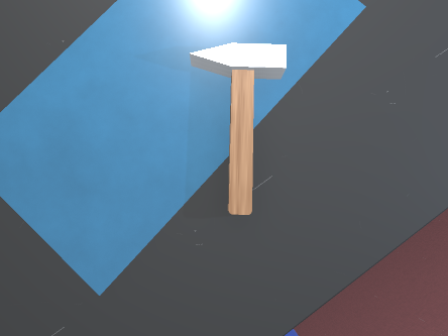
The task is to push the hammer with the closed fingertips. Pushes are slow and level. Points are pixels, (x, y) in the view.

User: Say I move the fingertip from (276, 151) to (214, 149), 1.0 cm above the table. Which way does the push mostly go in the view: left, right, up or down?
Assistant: left

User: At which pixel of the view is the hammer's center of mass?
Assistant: (245, 68)

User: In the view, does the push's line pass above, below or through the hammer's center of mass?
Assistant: Below it

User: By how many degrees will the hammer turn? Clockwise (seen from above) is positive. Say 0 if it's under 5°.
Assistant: 26
